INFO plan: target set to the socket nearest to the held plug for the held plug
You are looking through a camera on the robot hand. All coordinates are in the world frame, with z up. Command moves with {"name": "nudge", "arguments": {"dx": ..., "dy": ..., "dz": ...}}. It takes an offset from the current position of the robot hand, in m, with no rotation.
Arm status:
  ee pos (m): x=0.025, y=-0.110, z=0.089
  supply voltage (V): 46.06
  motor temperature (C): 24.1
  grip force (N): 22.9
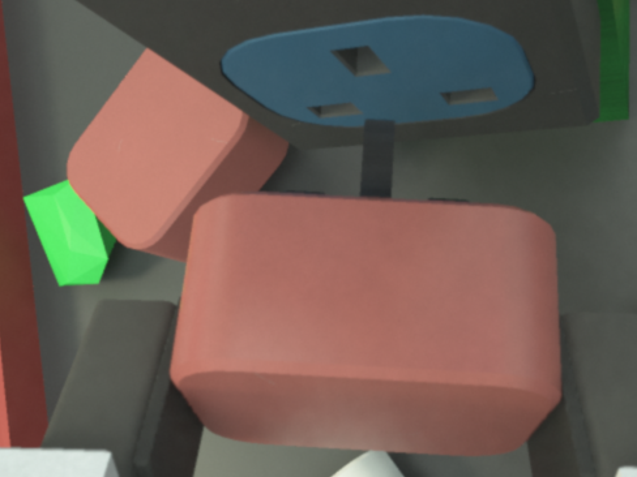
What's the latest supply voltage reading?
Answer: 46.06 V
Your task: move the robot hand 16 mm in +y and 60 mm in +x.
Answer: {"name": "nudge", "arguments": {"dx": 0.060, "dy": 0.016, "dz": 0.000}}
